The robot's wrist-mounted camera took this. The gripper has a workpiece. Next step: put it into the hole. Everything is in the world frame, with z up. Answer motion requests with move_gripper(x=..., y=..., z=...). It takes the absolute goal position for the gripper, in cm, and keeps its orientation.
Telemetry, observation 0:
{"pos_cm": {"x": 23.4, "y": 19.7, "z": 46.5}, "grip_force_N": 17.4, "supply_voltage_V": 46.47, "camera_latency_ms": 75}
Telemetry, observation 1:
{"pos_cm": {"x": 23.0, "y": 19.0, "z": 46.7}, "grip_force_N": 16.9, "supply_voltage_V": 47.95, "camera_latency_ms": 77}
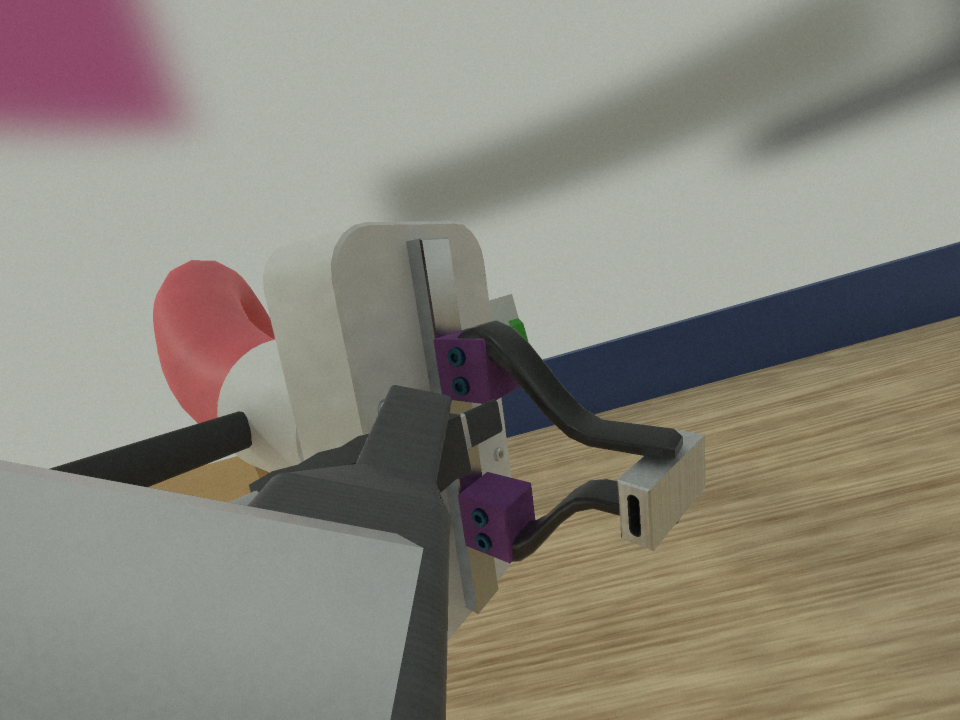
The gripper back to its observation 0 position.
move_gripper(x=23.4, y=19.7, z=46.5)
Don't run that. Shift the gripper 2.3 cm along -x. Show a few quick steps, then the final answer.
Now at {"x": 23.0, "y": 19.0, "z": 46.7}
Move by {"x": -2.3, "y": 0.0, "z": 0.0}
x: 23.0 - 2.3 = 20.7
y: 19.0 + 0.0 = 19.0
z: 46.7 + 0.0 = 46.7
So: move_gripper(x=20.7, y=19.0, z=46.7)
